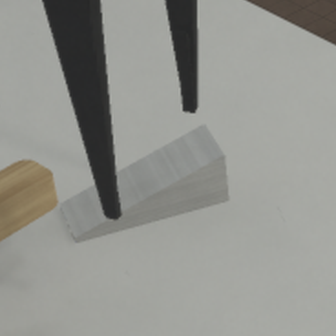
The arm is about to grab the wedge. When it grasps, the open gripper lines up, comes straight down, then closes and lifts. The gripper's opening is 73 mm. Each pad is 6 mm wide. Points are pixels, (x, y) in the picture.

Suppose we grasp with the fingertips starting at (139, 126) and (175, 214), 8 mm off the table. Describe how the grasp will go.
It's held firmly, and lifts cleanly.
